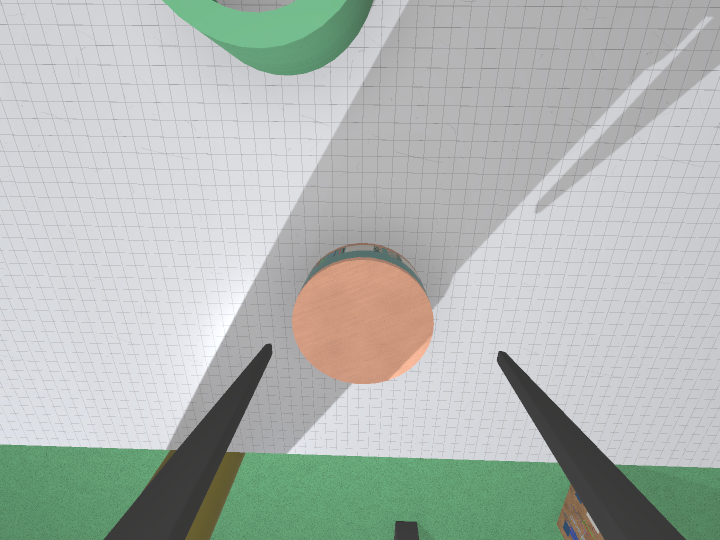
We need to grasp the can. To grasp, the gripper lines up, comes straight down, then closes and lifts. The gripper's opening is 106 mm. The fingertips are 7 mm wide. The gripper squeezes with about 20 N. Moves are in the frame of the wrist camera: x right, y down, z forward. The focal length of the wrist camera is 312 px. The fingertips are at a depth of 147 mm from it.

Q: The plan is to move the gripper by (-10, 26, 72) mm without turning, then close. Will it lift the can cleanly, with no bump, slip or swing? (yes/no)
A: no

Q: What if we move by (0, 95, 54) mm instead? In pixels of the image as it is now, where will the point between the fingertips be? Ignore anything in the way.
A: (377, 477)

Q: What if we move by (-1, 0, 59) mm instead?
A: (375, 328)

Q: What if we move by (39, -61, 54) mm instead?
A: (438, 235)

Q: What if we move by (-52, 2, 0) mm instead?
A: (273, 357)

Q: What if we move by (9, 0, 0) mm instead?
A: (402, 352)

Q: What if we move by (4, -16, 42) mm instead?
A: (385, 308)

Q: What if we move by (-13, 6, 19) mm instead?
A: (356, 354)
